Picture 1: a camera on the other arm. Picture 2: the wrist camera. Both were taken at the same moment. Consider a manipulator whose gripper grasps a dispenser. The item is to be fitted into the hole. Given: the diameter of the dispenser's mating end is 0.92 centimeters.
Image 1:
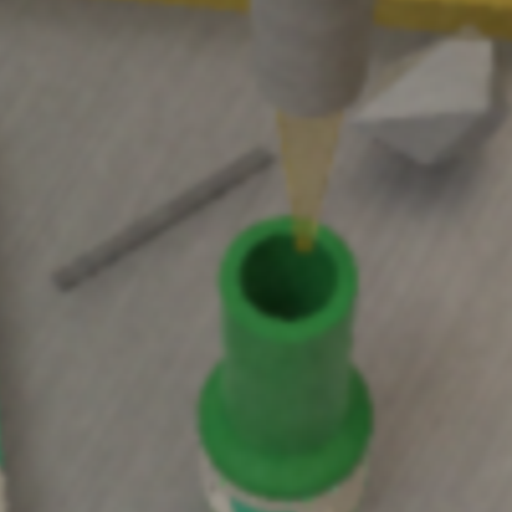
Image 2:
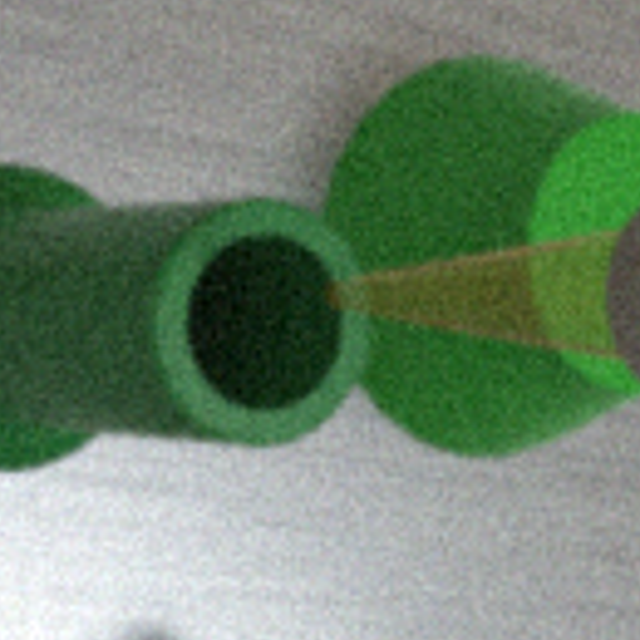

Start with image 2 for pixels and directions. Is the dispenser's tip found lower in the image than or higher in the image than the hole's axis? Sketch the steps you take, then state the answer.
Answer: Tip at [336, 294], hole at [266, 322]
Gap along the axis ≈ 9.8 mm
Pushed straight in, it lands at [267, 294]
Its miss has a component of 28.1 px up in the image
Scale that way ≈ 13.12 px/mm
Offset = 28.1 / 13.12 = 2.1 mm
So: Higher
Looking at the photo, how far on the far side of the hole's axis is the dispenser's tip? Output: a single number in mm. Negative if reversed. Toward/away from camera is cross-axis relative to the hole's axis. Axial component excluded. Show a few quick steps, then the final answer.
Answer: Image 2: tip at [336, 294], hole at [266, 322]
Image 1: tip at [304, 245], hole at [288, 276]
Let g be the gap along the axis, d the offset away from image 2's camera, and s the offset downward in image 2
s ≈ -2.1 mm
In image 2 it looks 5.0 mm out along the axis: 0.51 g + 0.86 d + 0.01 s = 5.0
In image 1 it looks 4.0 mm out along the axis: 0.48 g - 0.83 d + 0.28 s = 4.0
Solving: g = 9.7 mm, d = 0.1 mm
So: 0.1
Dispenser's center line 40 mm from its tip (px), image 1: [311, 66]
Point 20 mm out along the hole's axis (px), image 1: [290, 199]
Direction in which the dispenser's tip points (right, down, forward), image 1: [0.01, 0.31, 0.95]
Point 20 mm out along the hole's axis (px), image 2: [414, 324]
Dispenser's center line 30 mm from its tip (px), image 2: [590, 294]
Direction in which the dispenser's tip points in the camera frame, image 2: [-0.67, 0.00, 0.75]
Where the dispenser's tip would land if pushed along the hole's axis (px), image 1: [303, 281]
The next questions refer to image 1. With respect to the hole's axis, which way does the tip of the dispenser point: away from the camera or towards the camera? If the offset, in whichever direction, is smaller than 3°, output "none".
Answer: none
